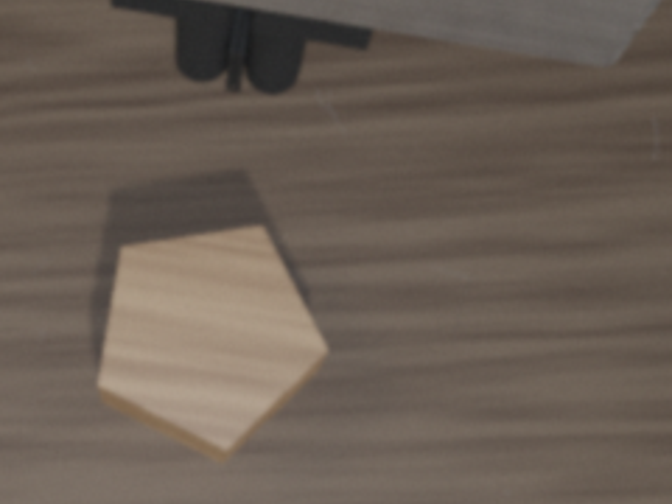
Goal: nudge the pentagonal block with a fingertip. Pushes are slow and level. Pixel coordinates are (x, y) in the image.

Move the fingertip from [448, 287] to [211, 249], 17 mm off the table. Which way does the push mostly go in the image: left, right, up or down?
left

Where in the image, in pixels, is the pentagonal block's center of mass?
[206, 341]

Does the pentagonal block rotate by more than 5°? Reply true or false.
true
